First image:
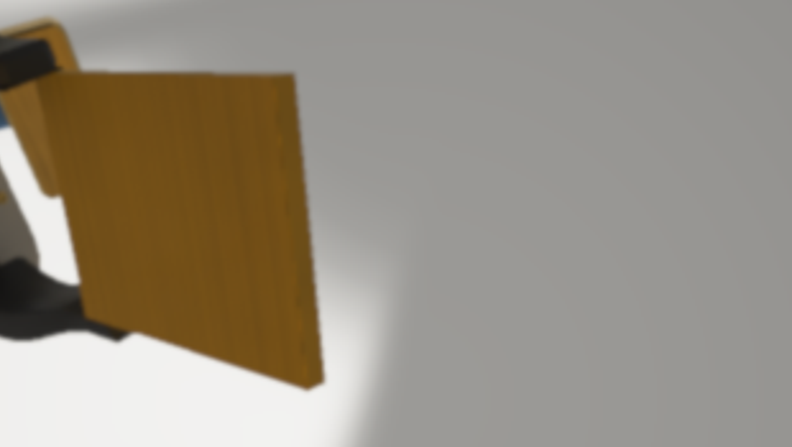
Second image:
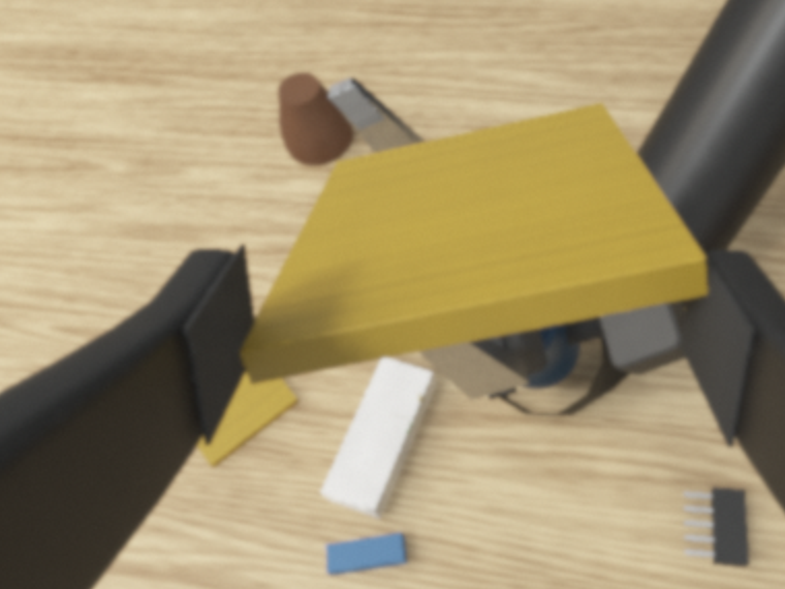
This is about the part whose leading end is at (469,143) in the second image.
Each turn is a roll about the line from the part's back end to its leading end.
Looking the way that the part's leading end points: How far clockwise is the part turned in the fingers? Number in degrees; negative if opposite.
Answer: -13
